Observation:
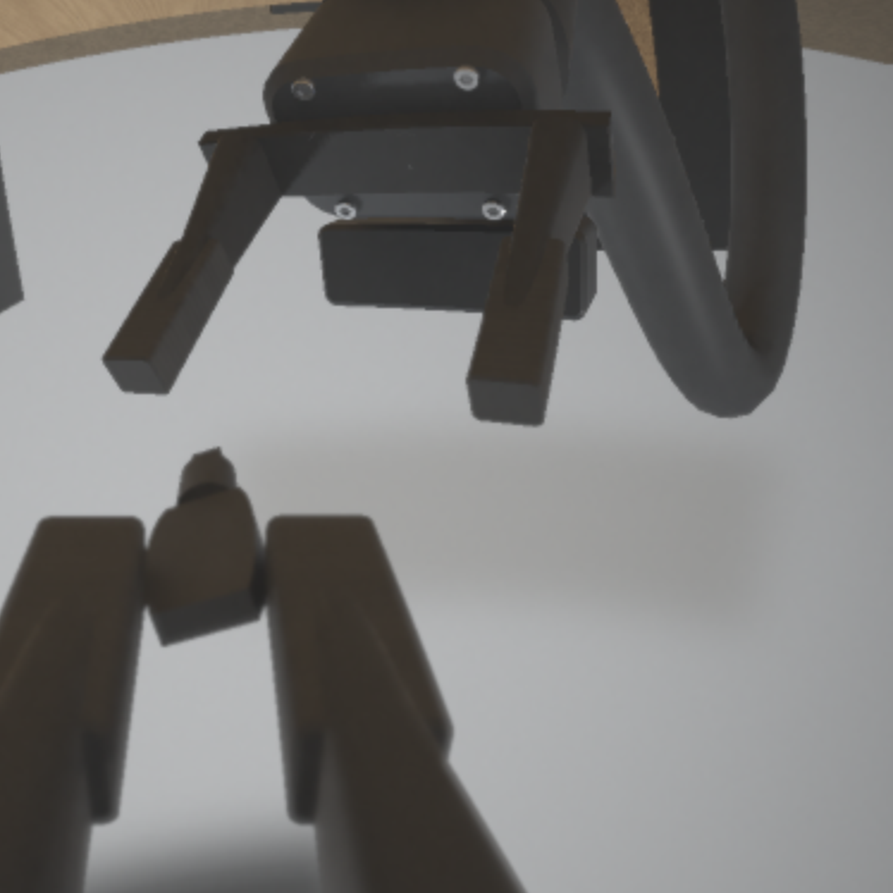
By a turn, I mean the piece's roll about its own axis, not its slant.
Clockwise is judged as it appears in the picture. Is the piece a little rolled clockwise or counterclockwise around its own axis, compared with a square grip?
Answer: Counterclockwise

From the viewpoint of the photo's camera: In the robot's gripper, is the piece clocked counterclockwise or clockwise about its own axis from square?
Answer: Counterclockwise

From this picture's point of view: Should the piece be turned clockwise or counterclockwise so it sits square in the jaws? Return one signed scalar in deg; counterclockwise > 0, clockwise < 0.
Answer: -17.7
